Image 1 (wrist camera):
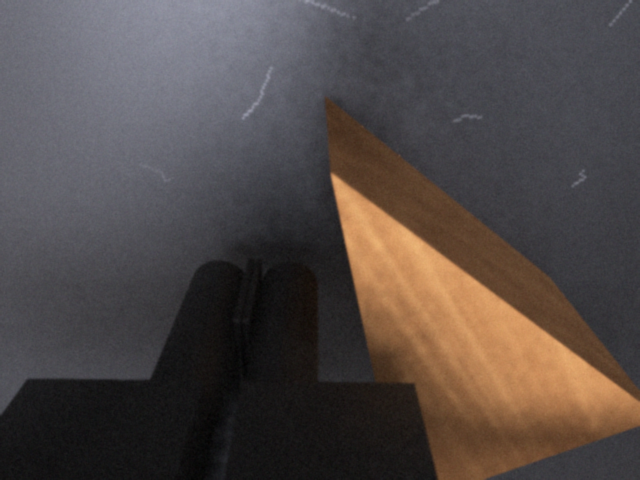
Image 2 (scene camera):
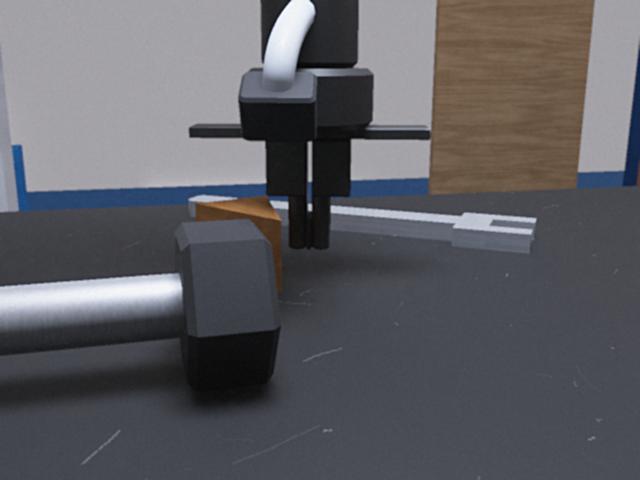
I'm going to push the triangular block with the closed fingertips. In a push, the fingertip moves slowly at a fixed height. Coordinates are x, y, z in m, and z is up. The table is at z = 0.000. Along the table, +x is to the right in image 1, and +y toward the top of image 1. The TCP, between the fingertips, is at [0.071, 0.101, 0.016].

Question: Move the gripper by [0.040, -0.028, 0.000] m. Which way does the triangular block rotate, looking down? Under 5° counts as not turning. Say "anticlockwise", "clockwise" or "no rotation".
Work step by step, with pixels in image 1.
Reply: The push goes from [257, 307] to [446, 405].
In image 1, it goes mostly right.
The center of mass is at [443, 311]. Projected to the push's height, it's at [439, 301].
The push's line passes below the center of mass.
Pushing right, below the center of mass, turns it counterclockwise.
Answer: anticlockwise

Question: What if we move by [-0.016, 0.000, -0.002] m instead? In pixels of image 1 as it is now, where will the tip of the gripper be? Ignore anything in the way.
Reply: [175, 302]
